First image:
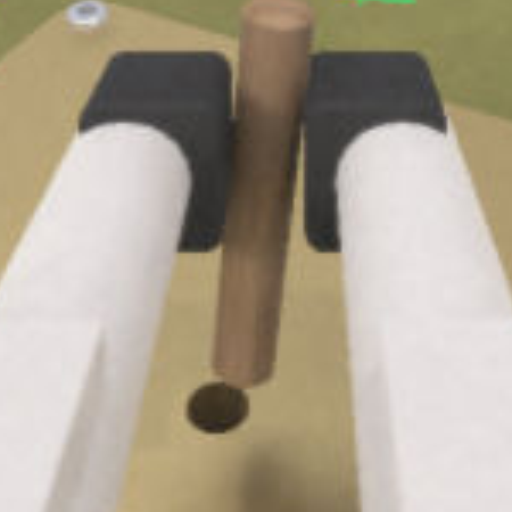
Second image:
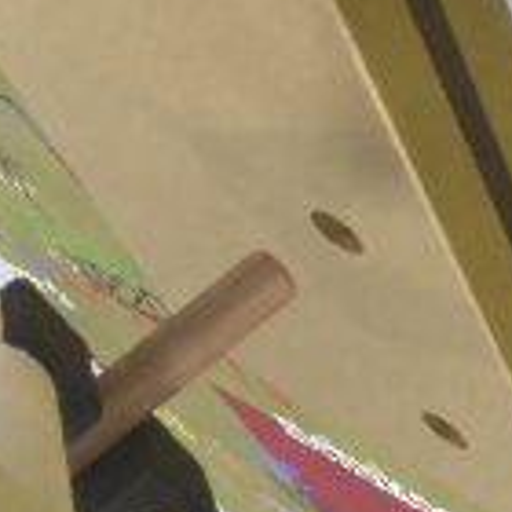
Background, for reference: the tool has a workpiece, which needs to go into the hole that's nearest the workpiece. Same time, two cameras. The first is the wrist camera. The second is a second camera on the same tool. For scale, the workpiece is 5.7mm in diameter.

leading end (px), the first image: (242, 372)
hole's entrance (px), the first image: (217, 407)
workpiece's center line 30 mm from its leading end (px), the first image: (272, 80)
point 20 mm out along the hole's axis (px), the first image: (202, 255)
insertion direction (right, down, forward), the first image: [0.03, 0.81, 0.58]
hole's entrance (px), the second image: (336, 232)
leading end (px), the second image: (280, 269)
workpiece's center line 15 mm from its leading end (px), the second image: (155, 369)
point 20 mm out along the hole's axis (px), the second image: (205, 387)
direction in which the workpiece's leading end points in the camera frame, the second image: [0.79, -0.61, 0.09]
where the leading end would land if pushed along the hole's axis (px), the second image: (329, 211)
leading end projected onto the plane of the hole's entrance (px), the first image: (246, 425)
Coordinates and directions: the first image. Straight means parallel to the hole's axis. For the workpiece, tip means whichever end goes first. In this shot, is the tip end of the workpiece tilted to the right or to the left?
It's tilted to the left.
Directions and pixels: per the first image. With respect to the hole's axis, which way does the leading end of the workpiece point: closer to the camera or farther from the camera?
closer
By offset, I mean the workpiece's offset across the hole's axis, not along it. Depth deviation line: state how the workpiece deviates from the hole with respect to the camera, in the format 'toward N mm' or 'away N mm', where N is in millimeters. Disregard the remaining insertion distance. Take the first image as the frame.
toward 2.5 mm
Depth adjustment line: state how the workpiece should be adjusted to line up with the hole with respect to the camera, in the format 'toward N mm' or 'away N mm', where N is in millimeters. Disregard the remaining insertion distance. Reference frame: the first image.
away 2.5 mm
